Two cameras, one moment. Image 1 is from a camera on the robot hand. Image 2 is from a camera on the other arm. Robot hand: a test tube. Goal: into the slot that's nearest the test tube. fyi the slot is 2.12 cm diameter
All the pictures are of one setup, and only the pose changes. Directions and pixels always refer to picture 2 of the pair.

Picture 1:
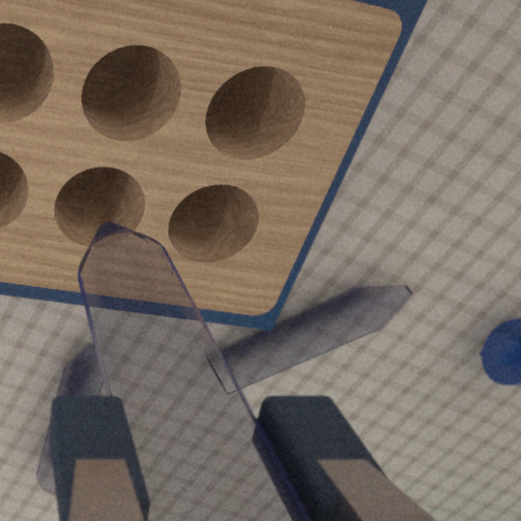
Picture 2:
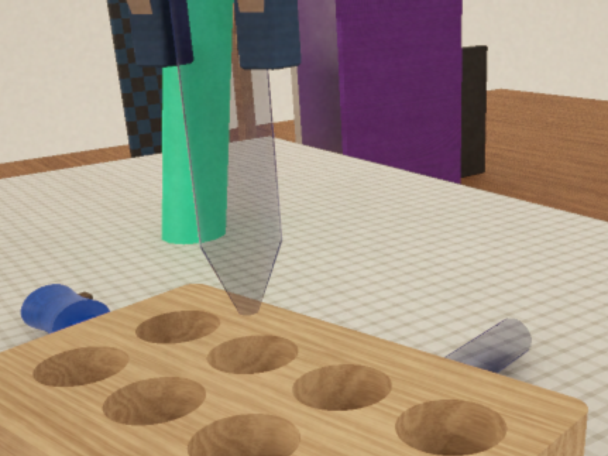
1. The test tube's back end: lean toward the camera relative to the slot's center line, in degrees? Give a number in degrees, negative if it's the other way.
0

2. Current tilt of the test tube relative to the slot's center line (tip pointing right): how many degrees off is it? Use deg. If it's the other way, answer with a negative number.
0

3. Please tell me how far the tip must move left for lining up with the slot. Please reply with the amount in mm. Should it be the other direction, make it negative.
0.0

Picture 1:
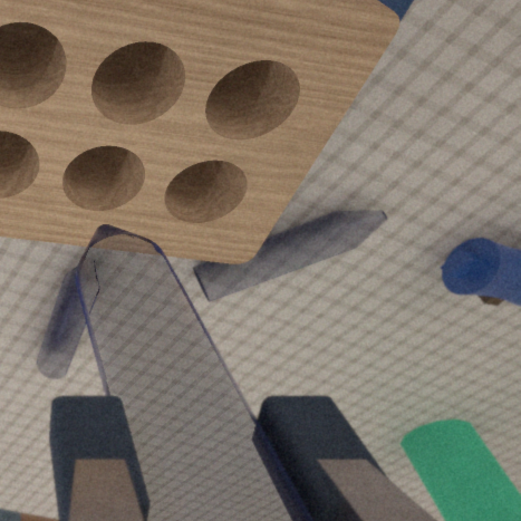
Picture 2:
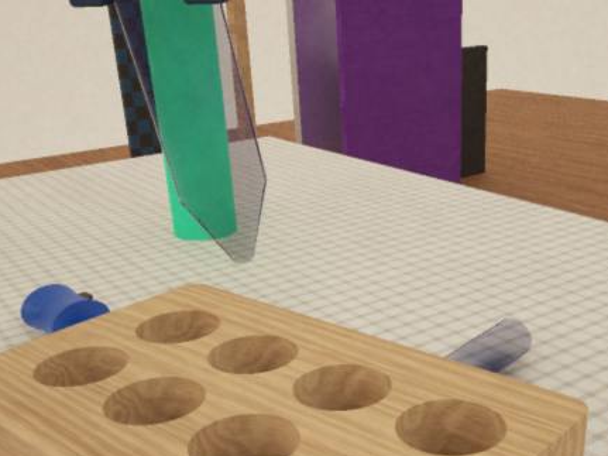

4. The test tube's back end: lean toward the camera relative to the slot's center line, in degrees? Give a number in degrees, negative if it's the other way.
10

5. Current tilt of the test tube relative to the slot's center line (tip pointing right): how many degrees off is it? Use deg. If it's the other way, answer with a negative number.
9

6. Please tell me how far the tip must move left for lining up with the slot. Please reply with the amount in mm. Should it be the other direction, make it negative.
0.1

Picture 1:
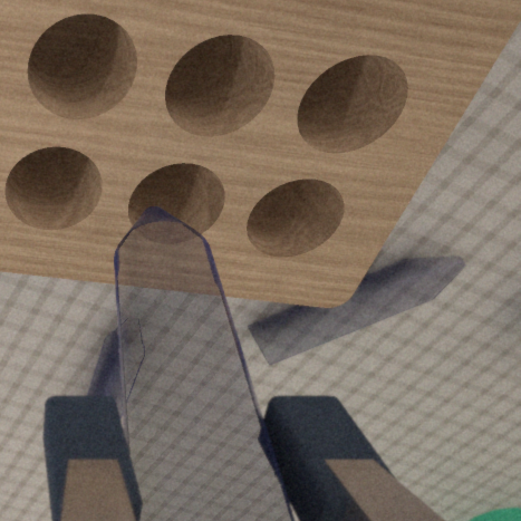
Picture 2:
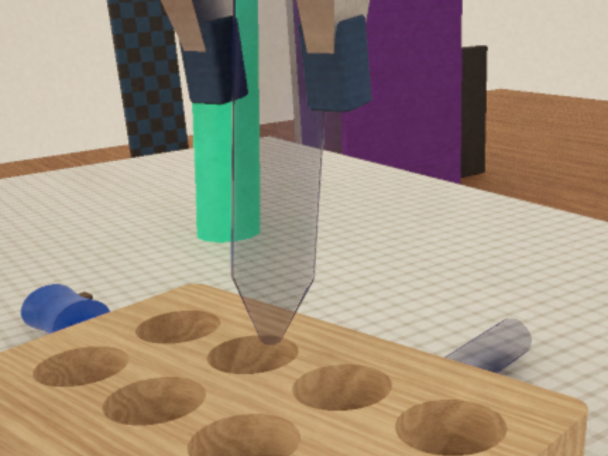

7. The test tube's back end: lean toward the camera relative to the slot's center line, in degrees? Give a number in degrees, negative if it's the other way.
6

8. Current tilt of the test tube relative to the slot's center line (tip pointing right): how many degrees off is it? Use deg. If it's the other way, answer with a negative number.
-6

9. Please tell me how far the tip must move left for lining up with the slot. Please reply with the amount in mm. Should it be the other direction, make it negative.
4.3

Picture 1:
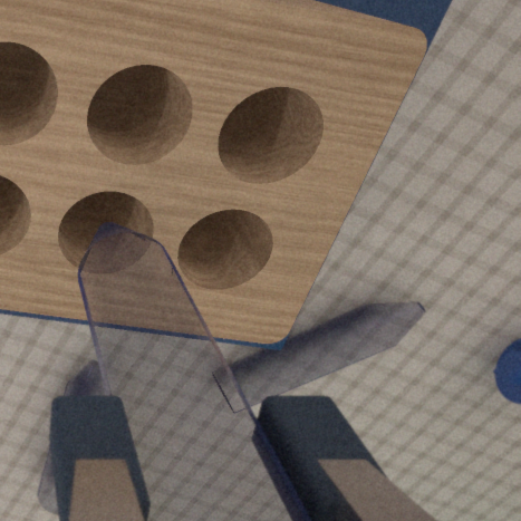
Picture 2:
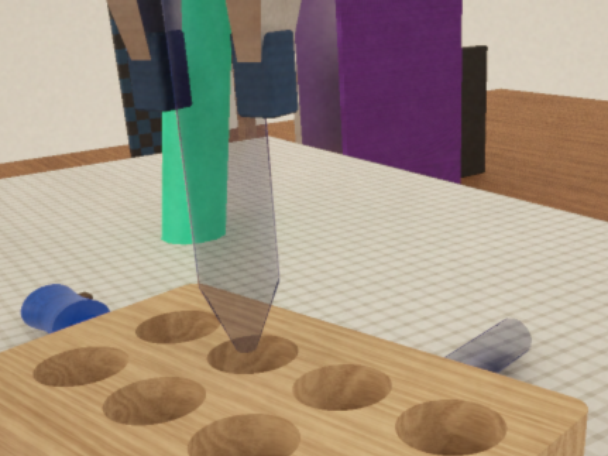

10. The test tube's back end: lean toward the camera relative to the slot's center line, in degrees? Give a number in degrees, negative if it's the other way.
0

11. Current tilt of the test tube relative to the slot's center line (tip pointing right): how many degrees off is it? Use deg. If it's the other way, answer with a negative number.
0

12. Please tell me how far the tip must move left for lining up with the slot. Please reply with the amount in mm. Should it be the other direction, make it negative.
-1.3

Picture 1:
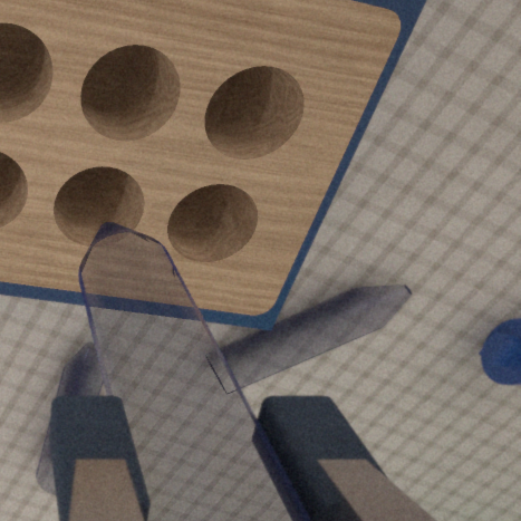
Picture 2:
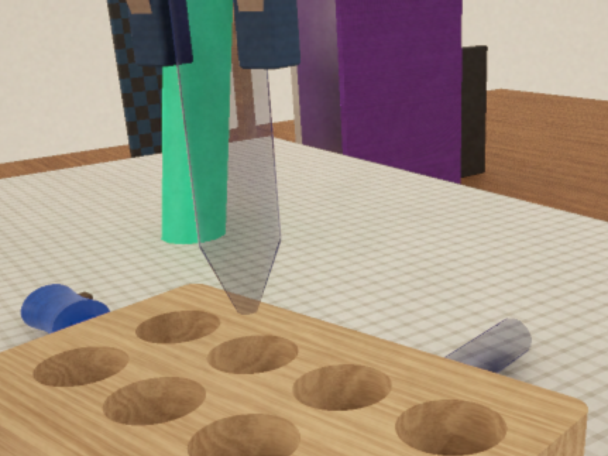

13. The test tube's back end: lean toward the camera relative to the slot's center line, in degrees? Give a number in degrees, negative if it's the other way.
0

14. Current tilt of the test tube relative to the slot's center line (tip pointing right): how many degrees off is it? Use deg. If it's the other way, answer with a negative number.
0

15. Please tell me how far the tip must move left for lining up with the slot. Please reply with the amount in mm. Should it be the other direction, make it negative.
-0.3
